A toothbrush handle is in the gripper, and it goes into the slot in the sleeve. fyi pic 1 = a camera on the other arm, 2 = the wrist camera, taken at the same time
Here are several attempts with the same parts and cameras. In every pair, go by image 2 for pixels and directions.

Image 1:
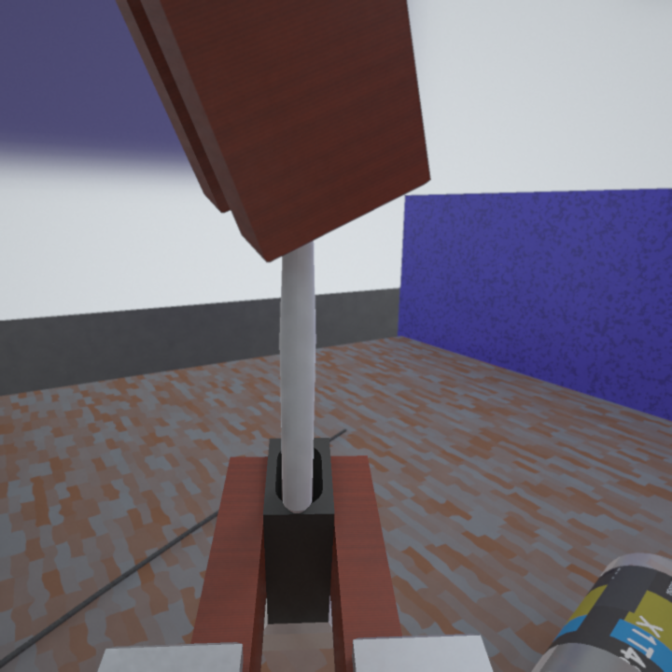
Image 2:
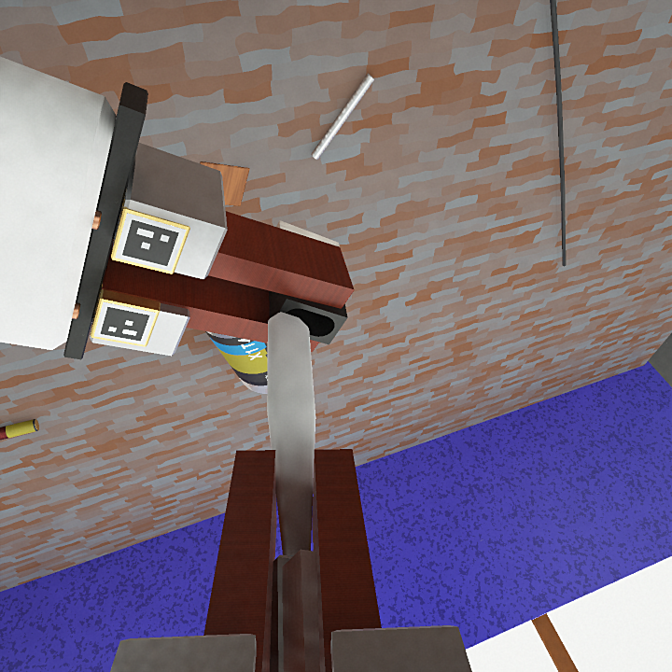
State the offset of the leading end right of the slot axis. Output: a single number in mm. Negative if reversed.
-6.7
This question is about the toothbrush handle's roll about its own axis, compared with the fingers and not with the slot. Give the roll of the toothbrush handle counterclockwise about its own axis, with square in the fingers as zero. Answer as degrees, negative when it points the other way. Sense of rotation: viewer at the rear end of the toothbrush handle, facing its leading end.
-25
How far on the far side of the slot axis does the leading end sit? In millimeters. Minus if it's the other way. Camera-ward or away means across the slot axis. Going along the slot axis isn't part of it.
-4.0
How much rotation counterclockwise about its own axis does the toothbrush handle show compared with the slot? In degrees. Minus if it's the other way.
-1
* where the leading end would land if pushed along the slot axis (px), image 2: (288, 316)

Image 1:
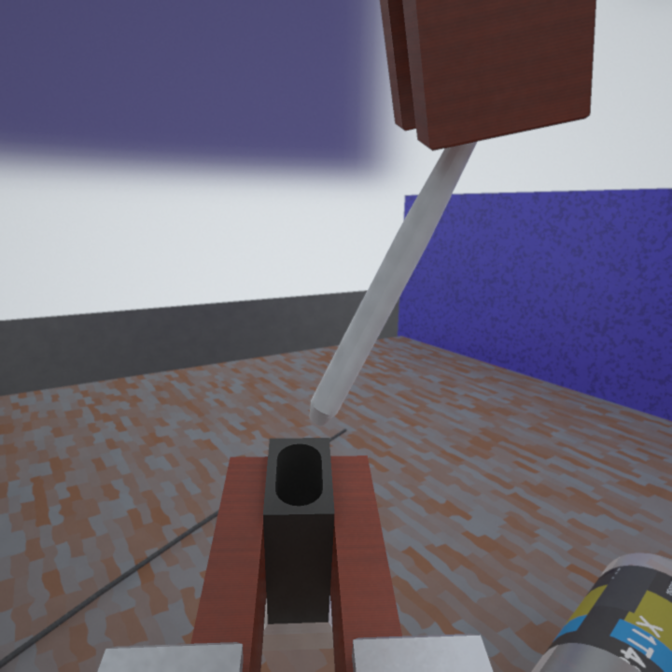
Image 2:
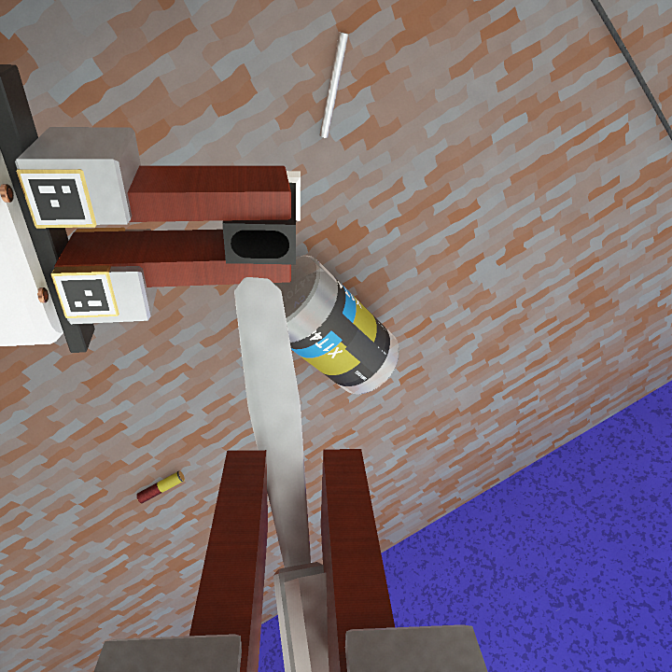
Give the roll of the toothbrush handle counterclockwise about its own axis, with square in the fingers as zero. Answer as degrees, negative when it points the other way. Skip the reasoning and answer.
-20
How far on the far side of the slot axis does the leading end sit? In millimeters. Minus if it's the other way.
4.1
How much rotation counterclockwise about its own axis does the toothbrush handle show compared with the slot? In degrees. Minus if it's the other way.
-18
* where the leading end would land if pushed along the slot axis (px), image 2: (259, 255)

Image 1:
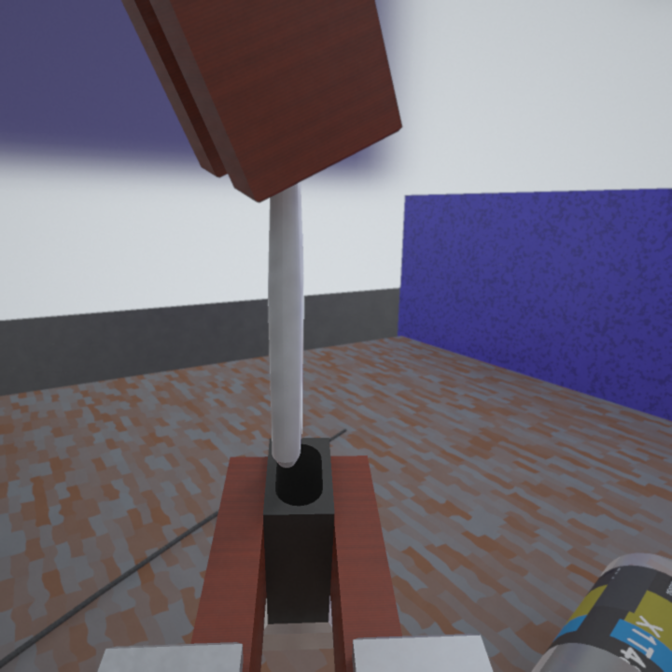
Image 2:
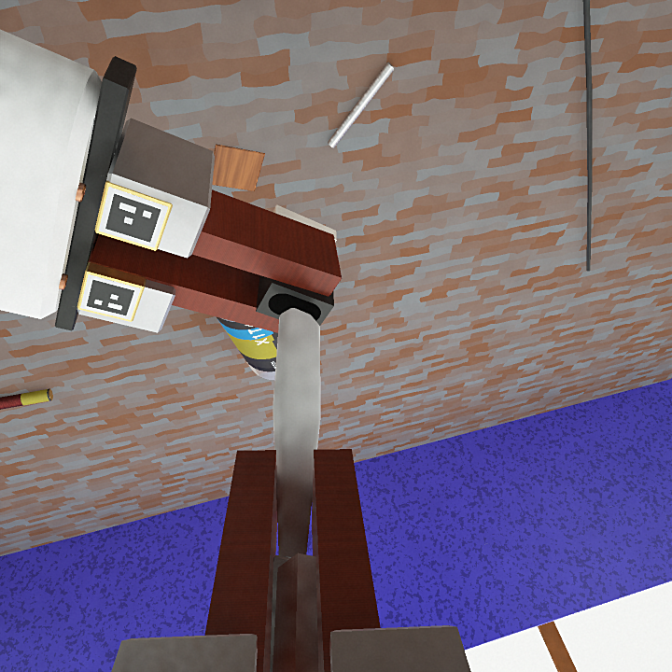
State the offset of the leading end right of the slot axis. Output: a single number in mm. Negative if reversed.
1.8
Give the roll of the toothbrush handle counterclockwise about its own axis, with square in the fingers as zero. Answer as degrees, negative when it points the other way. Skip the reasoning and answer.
-28
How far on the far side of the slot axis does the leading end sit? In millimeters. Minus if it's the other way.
-1.9
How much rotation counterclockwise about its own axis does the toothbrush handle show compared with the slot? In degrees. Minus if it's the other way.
-3
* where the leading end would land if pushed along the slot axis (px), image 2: (300, 304)

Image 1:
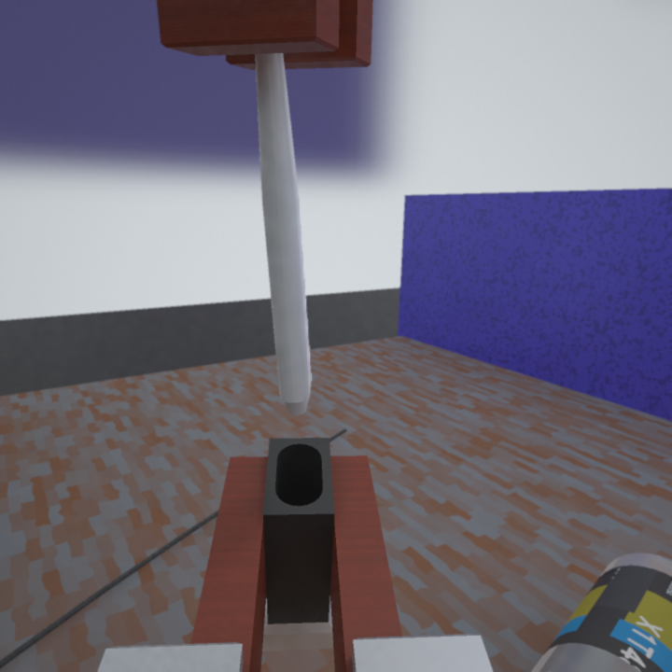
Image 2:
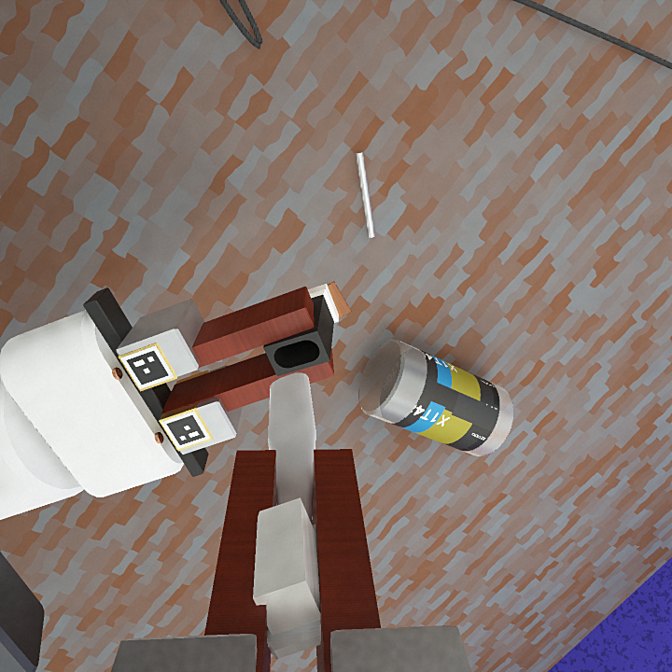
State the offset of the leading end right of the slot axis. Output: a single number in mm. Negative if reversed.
-0.6
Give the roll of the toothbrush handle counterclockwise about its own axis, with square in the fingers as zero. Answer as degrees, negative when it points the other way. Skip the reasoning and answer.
20
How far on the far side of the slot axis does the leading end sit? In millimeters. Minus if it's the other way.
0.0
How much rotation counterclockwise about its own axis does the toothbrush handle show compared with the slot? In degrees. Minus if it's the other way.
-2
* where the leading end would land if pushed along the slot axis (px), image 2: (295, 353)

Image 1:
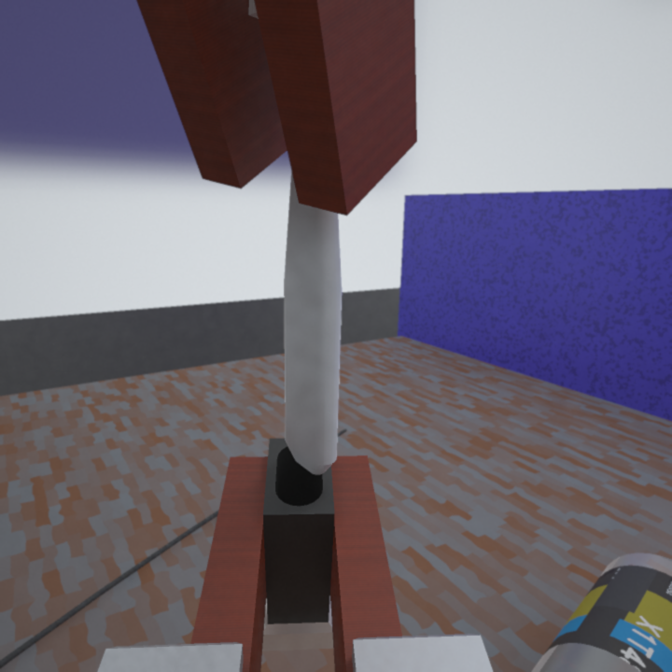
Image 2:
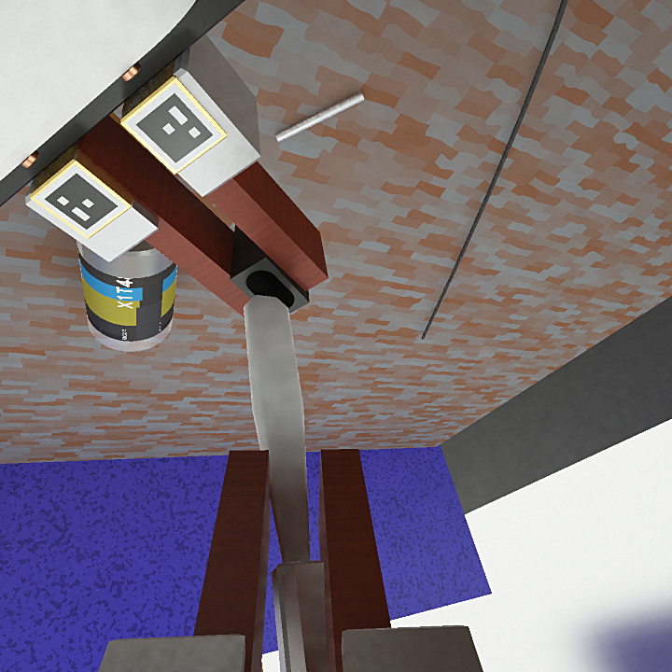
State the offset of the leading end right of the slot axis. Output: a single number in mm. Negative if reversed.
-1.7
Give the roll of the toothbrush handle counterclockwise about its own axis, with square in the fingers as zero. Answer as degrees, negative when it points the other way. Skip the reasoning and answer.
-17
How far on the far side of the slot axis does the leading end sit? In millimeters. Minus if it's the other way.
1.6
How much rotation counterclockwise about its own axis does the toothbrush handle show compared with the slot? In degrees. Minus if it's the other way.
37
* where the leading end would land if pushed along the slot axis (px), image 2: (265, 295)
